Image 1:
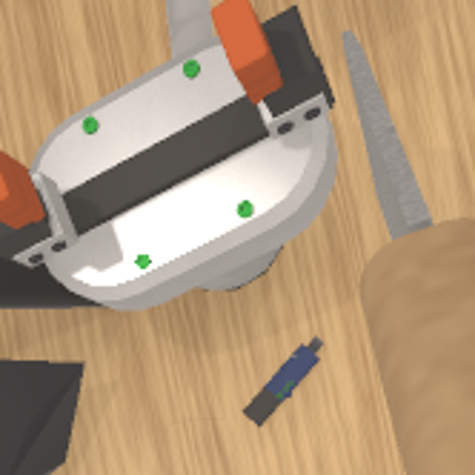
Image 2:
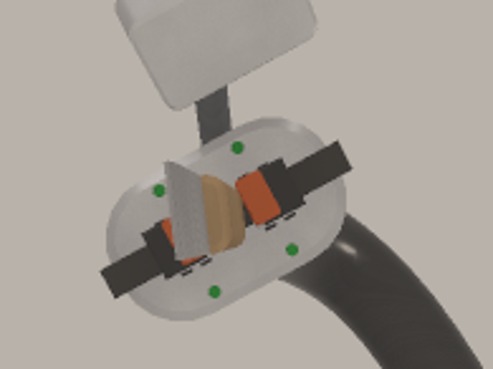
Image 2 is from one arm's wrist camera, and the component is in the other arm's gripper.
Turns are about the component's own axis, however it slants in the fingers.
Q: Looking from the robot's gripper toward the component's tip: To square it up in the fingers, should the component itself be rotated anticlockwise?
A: No

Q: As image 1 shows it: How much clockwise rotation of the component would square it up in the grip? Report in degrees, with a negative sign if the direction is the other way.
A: 21.7

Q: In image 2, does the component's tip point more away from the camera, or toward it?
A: Toward
